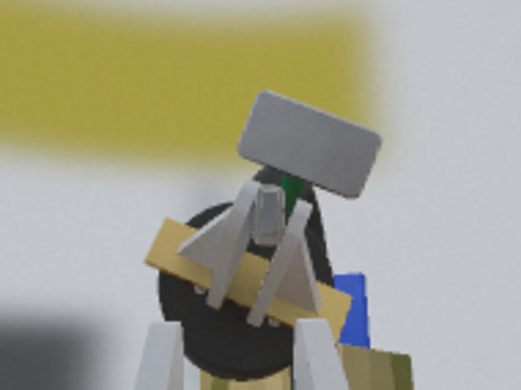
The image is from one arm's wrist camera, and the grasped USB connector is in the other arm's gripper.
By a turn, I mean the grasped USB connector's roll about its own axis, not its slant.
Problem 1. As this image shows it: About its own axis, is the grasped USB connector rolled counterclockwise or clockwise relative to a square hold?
Counterclockwise
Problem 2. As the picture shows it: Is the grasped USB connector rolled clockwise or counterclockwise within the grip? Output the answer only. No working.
Counterclockwise
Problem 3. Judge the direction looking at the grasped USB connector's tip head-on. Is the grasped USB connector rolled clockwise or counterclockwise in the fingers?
Counterclockwise
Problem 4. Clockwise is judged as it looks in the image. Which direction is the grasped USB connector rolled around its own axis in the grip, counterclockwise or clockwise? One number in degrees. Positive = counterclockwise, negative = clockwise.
19
